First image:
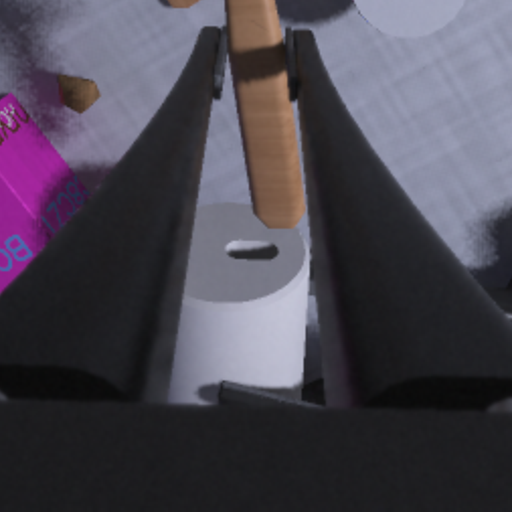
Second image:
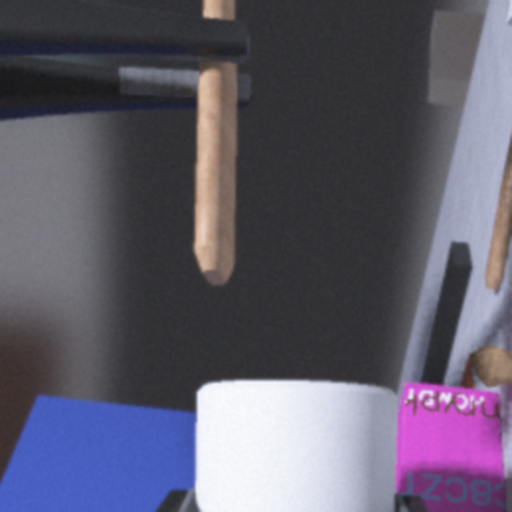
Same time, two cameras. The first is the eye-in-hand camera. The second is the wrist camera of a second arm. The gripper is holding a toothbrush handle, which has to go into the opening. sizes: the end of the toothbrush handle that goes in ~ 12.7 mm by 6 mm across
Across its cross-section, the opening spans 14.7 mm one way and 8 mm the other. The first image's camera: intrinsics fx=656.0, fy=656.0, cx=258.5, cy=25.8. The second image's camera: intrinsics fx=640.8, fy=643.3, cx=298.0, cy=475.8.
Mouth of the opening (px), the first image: x=251, y=250
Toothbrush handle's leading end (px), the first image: x=281, y=224
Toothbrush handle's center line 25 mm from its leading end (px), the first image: x=267, y=132
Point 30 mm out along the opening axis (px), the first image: x=254, y=153
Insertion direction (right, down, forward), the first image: [-0.03, 0.94, 0.33]
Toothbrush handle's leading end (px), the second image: x=214, y=277
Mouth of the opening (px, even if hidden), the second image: x=295, y=387
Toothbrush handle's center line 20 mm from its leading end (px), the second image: x=216, y=184
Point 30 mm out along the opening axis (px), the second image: x=298, y=247
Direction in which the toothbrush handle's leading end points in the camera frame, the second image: [-0.01, 0.99, -0.10]
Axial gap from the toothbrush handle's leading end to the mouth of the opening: 21.2 mm
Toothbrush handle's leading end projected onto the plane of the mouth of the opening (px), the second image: x=212, y=382
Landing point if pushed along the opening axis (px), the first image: x=277, y=296
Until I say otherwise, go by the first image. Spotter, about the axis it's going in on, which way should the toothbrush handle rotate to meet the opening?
Counterclockwise
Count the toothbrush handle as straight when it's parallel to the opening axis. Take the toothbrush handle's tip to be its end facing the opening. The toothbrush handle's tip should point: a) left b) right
a
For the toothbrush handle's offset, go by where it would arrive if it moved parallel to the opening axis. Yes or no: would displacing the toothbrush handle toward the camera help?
No
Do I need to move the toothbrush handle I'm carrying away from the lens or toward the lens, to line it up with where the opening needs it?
I need to move it away from the lens.
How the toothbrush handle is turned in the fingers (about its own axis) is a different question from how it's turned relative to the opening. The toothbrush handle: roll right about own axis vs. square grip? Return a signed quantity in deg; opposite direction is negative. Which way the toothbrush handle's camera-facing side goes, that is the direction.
-12
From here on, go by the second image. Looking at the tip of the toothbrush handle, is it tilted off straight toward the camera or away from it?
Toward
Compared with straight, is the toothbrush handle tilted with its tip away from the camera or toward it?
It's tilted with its tip toward the camera.
